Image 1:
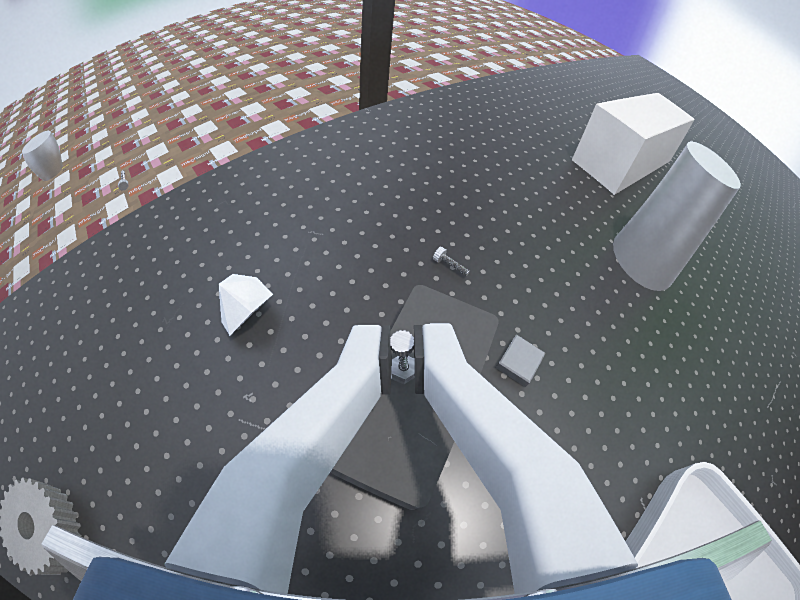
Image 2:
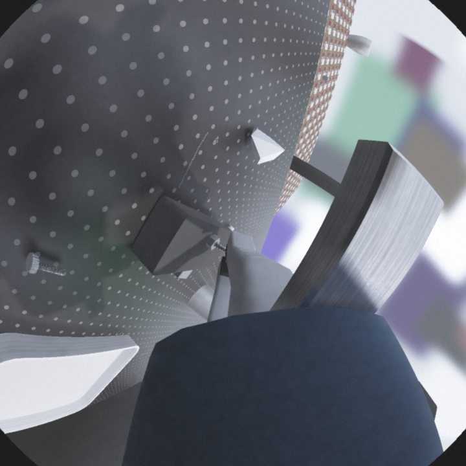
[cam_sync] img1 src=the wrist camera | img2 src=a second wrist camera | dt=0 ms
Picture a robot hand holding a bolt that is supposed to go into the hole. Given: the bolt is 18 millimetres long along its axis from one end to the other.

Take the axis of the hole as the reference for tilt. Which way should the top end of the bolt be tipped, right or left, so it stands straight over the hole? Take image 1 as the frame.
It should be tipped right.
